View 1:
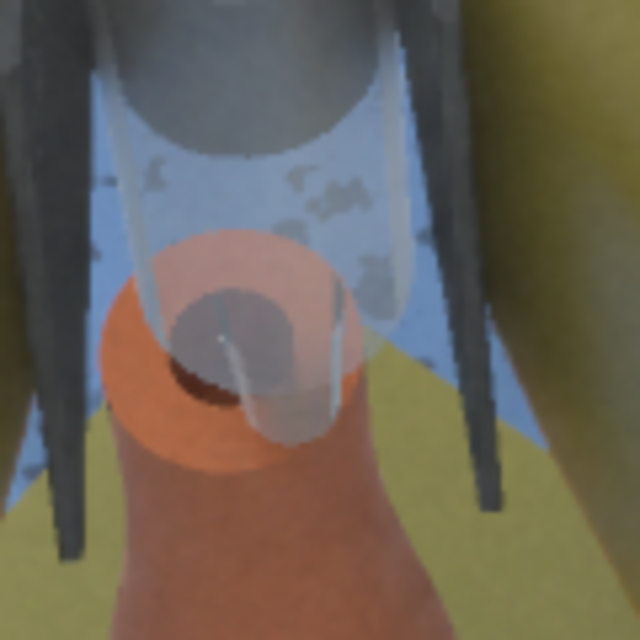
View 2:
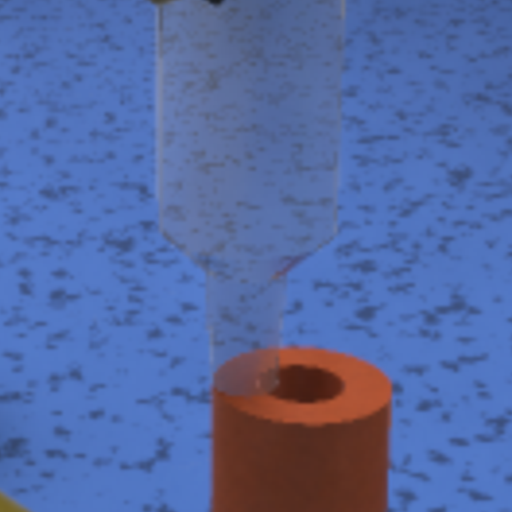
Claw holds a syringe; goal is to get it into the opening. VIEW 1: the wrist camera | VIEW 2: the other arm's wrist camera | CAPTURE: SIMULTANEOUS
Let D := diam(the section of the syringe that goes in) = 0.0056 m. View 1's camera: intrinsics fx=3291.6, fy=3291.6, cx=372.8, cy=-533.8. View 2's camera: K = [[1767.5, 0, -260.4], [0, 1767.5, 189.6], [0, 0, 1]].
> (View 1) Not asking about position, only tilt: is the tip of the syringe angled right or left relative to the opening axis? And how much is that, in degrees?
0°
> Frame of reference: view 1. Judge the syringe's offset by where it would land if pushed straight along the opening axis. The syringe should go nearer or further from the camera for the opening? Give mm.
Further, 3.2 mm.
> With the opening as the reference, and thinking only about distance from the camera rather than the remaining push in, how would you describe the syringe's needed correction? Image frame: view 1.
Further from the camera
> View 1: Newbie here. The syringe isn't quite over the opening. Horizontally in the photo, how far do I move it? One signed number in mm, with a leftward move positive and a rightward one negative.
+2.4 mm
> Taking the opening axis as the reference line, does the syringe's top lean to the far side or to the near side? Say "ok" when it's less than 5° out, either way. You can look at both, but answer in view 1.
ok
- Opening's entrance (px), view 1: (231, 347)
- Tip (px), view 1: (291, 398)
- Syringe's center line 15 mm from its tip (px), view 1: (270, 230)
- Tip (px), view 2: (244, 382)
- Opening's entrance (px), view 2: (301, 383)
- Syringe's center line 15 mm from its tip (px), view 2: (247, 183)
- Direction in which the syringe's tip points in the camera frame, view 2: [0.08, 0.94, 0.34]
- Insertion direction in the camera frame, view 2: [0.08, 0.94, 0.34]
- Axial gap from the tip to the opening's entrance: 0.5 mm
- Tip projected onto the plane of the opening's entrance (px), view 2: (244, 388)
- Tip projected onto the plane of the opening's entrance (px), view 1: (292, 403)
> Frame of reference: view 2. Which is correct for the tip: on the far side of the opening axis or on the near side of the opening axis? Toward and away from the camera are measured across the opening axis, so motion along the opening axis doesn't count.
Near side
